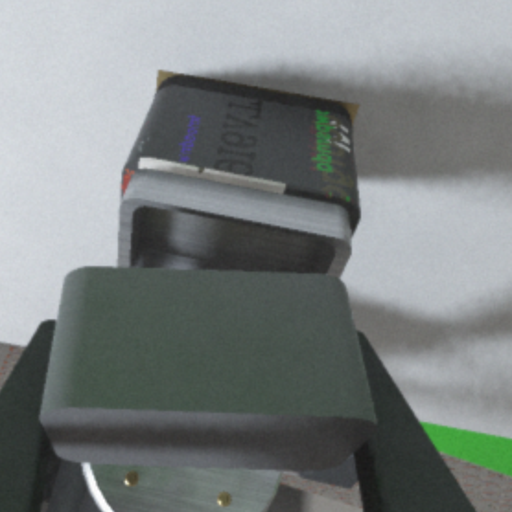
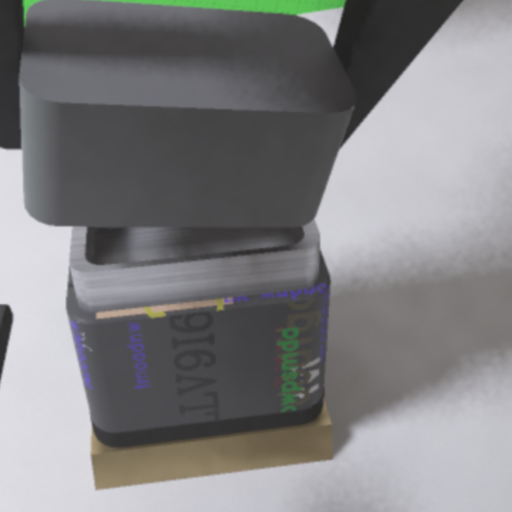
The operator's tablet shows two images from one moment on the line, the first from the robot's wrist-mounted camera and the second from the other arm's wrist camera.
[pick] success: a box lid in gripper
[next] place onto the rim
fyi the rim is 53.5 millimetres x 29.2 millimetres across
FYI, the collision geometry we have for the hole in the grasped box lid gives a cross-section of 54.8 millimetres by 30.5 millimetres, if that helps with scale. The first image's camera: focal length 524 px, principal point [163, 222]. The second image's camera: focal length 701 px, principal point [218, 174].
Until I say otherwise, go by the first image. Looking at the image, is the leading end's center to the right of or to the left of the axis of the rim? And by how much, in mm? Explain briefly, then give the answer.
Leading end at [200, 311], rim at [225, 261]
Gap along the axis ≈ 14.9 mm
Pushed straight on, it lands at [209, 264]
Its miss has a component of 14.9 px to the left
Scale that way ≈ 4.14 px/mm
Offset = 14.9 / 4.14 = 3.6 mm
So: left, 3.6 mm

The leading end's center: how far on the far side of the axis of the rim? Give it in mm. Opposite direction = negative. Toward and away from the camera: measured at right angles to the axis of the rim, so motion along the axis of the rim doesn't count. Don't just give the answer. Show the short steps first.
The first image: leading end at [200, 311], rim at [225, 261]
The second image: leading end at [171, 168], rim at [192, 217]
Let g be the gap along the axis, d the offset away from the first image's camera, and s the offset to the right in the first image
s ≈ -3.6 mm
In the first image it looks 12.0 mm out along the axis: 0.72 g + 0.69 d + 0.01 s = 12.0
In the second image it looks 10.5 mm out along the axis: 0.79 g - 0.61 d + 0.04 s = 10.5
Solving: g = 14.9 mm, d = 1.9 mm
So: +1.9

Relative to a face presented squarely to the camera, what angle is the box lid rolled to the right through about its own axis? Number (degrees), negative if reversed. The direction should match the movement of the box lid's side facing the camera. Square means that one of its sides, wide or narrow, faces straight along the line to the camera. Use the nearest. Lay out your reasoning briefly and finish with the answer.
Across its leading end, its midline runs from [69, 307] to [331, 316]
Square to the camera, that would run from [71, 312] to [334, 310]
So it's rolled about 5° to the right
So: +5

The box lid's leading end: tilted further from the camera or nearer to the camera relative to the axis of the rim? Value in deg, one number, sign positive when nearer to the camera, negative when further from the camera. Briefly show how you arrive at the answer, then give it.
If it were straight, the box lid would be seen about 52° from end-on
It's seen about 61° from end-on
Its tail end leans 61 - 52 = 9° further from the camera, so its leading end points nearer to the camera
So: +9
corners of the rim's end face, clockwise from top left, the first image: [119, 194], [357, 241], [319, 321], [116, 278]
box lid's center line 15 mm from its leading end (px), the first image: [201, 375]
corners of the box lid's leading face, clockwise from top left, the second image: [30, 114], [287, 123], [325, 228], [21, 227]
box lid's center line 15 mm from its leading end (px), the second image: [180, 111]
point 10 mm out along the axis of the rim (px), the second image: [189, 181]
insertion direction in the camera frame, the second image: [0.04, 0.82, 0.56]
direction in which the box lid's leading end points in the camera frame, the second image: [-0.16, 0.75, 0.65]
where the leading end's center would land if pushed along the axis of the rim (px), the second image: [177, 224]
